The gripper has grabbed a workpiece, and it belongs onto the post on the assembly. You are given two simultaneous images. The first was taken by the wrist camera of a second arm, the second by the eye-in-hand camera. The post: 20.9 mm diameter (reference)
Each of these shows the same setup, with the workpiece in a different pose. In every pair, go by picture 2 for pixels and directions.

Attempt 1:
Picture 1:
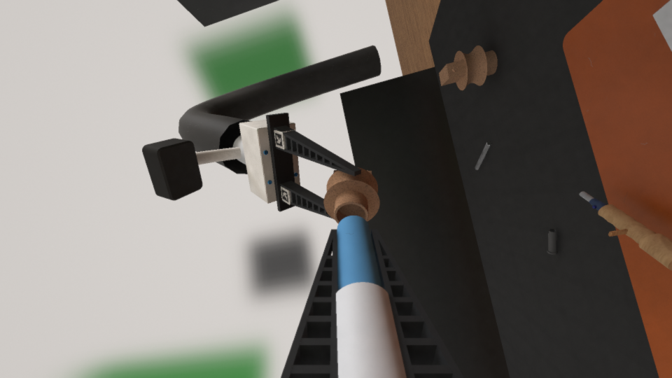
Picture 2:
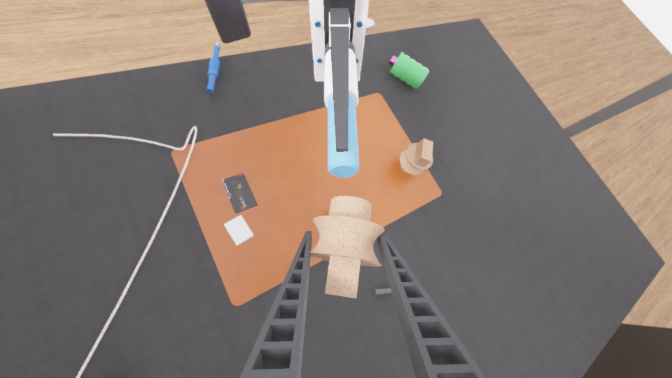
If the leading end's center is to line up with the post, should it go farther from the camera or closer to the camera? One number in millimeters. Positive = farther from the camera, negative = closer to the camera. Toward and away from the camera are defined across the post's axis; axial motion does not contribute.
-0.3
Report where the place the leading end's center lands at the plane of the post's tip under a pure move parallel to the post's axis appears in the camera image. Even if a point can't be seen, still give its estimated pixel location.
(349, 171)
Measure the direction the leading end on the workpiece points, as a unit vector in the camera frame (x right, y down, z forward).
[0.14, -0.93, 0.35]

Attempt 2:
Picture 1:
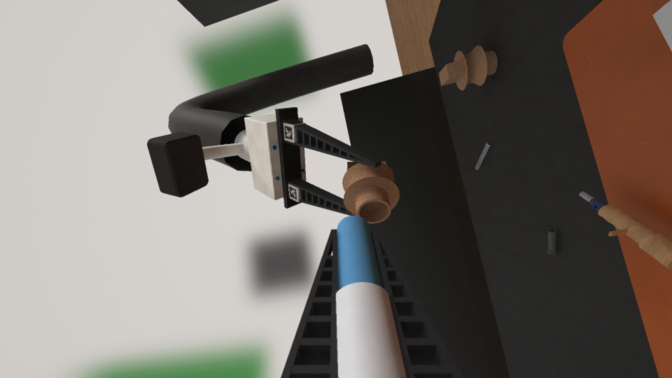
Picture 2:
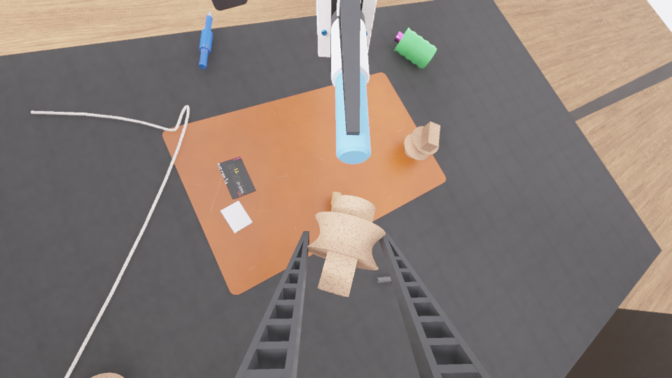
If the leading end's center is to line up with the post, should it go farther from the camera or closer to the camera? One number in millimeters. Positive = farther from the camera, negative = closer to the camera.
-17.1
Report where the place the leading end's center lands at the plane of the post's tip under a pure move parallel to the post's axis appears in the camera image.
(354, 169)
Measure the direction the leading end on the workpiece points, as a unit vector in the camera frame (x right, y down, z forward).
[0.27, -0.89, 0.38]

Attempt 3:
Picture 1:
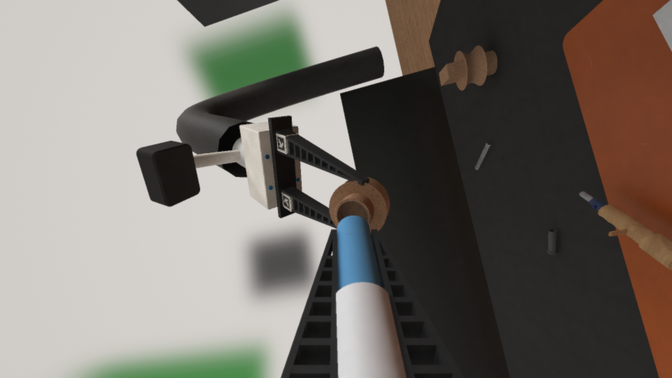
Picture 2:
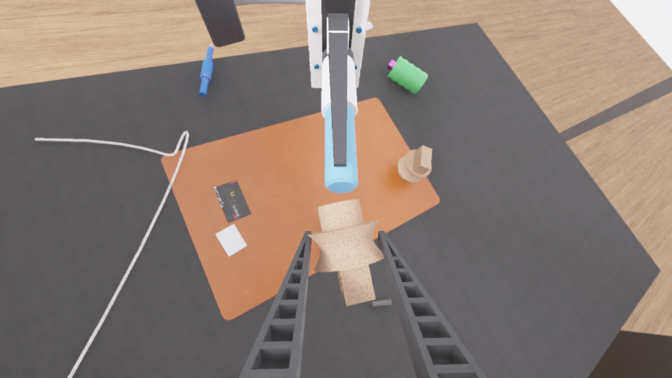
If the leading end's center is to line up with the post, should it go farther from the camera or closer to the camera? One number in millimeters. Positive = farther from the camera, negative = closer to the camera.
0.1
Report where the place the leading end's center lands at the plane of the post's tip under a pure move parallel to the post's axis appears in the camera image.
(337, 187)
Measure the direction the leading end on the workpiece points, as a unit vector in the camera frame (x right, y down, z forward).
[-0.20, -0.97, 0.11]

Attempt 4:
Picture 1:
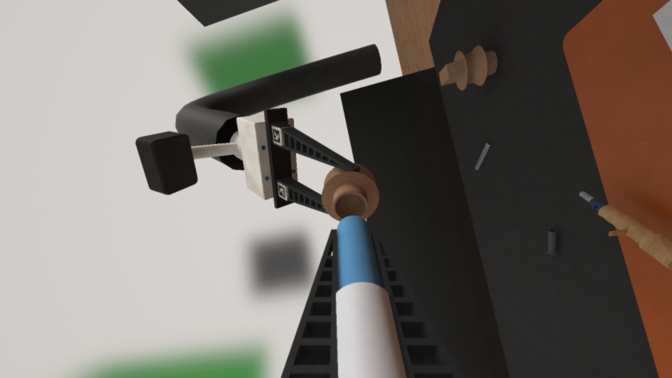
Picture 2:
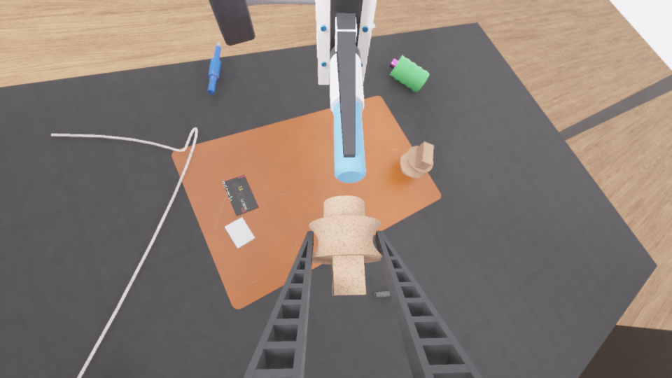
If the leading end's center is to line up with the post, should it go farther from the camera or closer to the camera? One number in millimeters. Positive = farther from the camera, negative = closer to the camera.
1.3
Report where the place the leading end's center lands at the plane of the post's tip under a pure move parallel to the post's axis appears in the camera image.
(343, 176)
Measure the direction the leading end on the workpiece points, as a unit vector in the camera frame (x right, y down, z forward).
[-0.02, -0.92, 0.39]

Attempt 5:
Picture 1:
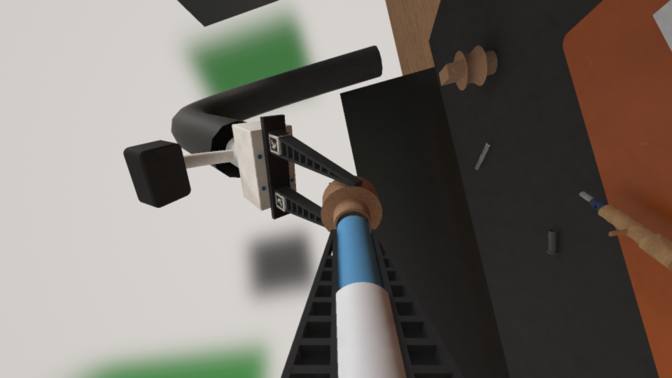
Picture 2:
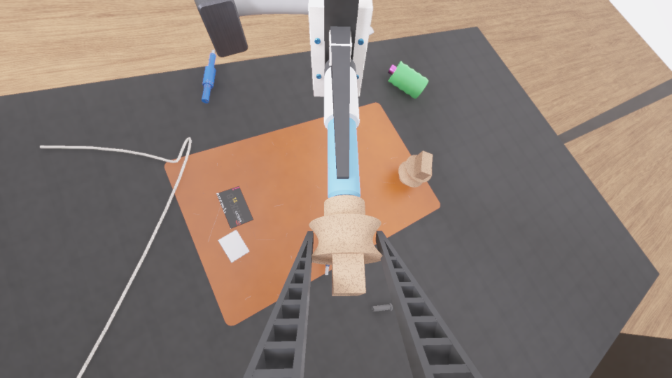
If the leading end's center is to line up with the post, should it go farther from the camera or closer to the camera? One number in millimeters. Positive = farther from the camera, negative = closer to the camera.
0.0
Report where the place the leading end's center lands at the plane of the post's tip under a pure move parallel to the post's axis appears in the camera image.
(344, 199)
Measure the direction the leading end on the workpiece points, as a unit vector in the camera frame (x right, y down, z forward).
[-0.02, -0.91, 0.42]

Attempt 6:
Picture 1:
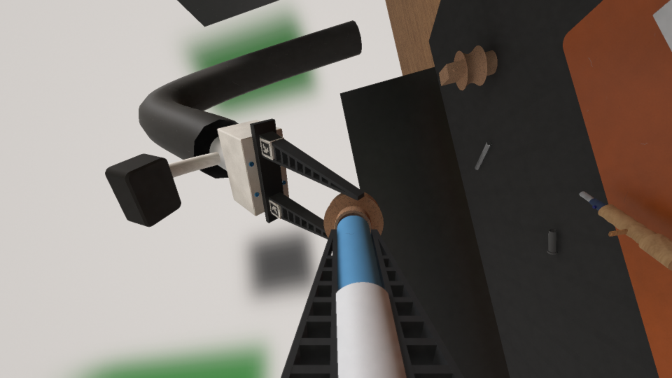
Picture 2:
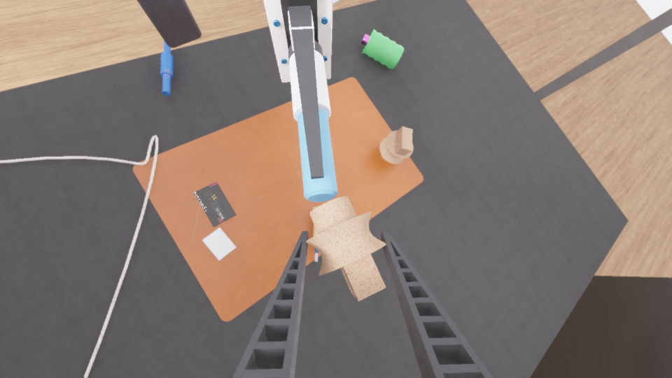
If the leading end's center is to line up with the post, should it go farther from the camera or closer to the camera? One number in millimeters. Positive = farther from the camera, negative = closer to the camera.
-0.5
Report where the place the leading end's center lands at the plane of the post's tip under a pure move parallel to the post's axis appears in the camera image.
(327, 197)
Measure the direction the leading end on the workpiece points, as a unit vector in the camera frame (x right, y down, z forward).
[-0.41, -0.89, 0.20]
